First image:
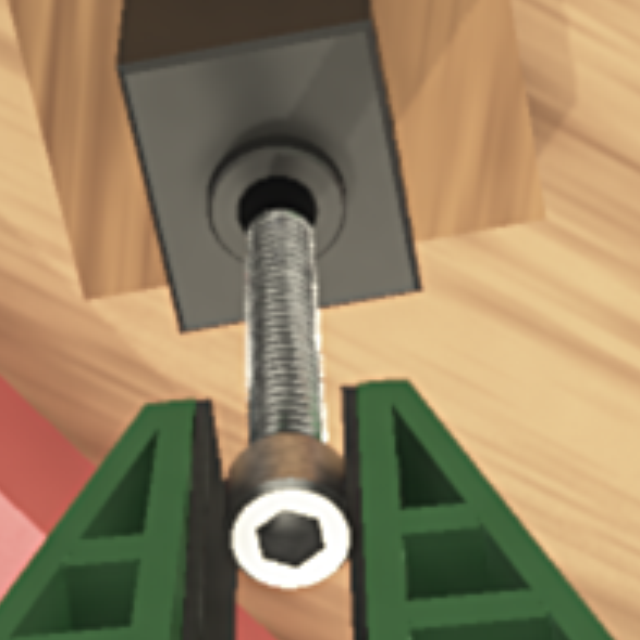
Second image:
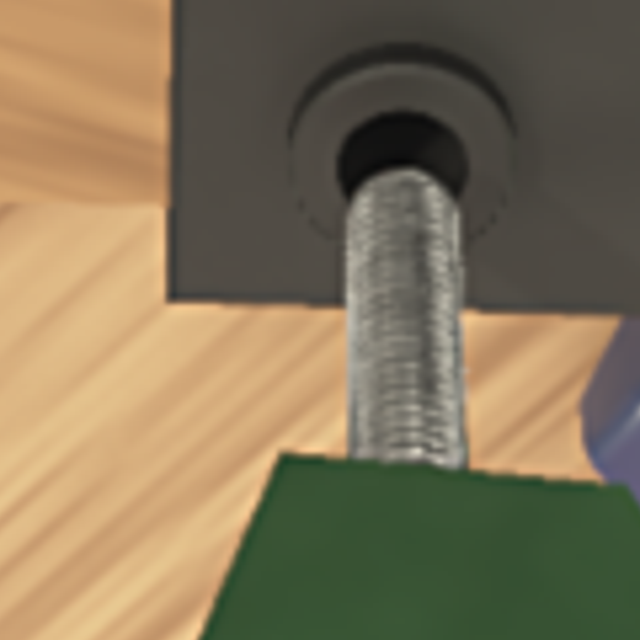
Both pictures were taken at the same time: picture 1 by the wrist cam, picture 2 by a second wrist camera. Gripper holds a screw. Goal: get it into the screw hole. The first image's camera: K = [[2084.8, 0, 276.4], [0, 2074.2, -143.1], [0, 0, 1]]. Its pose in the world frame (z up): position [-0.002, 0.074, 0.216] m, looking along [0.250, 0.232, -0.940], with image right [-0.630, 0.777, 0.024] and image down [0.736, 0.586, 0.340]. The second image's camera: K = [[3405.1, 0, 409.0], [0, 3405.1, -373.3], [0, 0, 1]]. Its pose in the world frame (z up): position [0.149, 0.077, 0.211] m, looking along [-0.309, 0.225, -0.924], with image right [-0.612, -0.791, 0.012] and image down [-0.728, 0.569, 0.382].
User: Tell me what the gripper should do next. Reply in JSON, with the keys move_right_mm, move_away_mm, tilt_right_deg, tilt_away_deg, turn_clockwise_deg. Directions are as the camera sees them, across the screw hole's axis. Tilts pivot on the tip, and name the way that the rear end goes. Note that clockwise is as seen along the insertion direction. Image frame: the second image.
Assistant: {"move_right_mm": 0.0, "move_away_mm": -0.1, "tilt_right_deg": 0, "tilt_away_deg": 0, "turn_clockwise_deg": 0}

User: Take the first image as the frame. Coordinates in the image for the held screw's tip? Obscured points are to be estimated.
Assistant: [279, 237]

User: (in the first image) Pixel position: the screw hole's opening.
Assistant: [277, 211]

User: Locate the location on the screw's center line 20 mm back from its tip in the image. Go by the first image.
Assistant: [284, 365]

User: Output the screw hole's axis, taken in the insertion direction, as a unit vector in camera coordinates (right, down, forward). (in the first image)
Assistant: [-0.02, -0.34, 0.94]

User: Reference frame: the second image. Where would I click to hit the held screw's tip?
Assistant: [402, 214]

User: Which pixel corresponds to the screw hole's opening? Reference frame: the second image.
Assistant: [402, 168]

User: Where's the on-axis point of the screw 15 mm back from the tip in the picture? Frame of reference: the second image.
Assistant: [405, 376]

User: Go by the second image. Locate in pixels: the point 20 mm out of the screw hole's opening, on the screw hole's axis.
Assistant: [406, 380]

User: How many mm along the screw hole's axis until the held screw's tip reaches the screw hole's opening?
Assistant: 5 mm

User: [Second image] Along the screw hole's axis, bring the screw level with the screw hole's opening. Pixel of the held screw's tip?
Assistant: [402, 169]

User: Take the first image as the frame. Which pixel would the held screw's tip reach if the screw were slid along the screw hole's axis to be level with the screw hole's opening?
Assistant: [278, 211]
